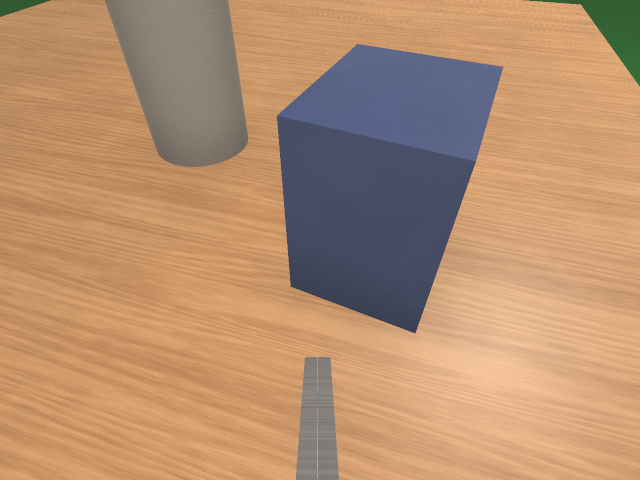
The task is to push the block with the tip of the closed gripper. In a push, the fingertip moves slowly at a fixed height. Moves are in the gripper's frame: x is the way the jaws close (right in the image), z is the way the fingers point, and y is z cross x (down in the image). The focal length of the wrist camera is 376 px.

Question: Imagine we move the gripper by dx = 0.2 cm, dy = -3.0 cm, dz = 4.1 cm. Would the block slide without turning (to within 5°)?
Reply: No.
